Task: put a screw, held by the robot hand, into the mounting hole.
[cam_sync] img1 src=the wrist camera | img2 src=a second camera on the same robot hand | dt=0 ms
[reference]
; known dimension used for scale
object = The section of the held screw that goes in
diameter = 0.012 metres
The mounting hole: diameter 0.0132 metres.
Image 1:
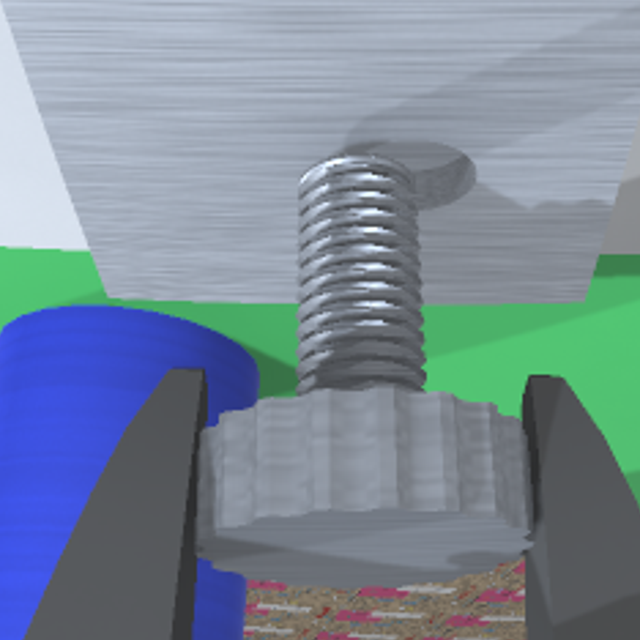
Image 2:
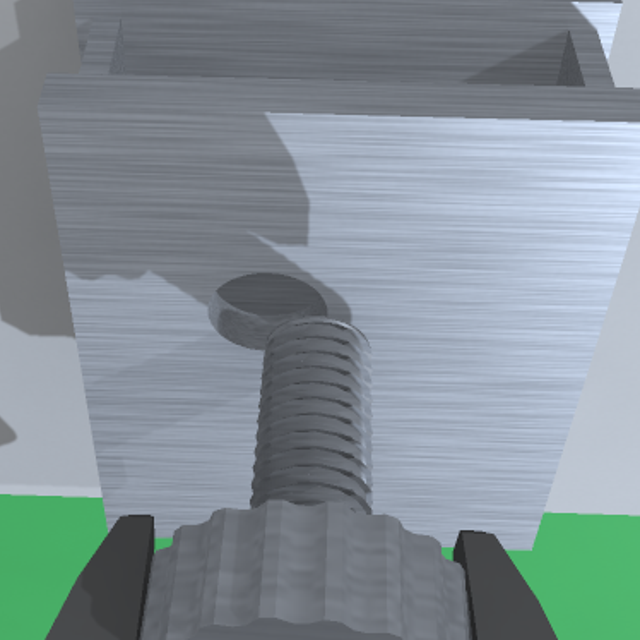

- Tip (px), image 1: [356, 182]
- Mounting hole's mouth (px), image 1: [412, 177]
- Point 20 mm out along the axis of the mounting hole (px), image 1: [414, 355]
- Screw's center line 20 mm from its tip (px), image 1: [361, 368]
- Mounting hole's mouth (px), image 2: [267, 313]
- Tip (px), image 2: [317, 348]
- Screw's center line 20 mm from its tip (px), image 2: [310, 513]
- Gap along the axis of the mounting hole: 2.4 mm
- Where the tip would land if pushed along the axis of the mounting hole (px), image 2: [317, 330]
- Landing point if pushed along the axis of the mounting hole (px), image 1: [357, 162]
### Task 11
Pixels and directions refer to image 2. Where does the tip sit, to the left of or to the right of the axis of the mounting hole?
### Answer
Right
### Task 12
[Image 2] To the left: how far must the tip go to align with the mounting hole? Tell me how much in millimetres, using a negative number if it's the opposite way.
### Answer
5.6
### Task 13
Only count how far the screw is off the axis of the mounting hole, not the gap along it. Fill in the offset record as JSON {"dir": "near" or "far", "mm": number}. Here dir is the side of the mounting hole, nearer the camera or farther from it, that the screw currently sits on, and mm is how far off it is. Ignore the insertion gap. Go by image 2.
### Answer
{"dir": "far", "mm": 2.7}
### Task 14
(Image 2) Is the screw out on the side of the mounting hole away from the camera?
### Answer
Yes
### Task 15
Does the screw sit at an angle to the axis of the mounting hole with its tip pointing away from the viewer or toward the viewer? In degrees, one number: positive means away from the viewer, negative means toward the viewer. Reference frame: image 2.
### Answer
1.4
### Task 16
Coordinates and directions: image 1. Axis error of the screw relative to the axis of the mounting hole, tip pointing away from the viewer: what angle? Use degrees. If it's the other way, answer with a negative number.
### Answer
-1.4
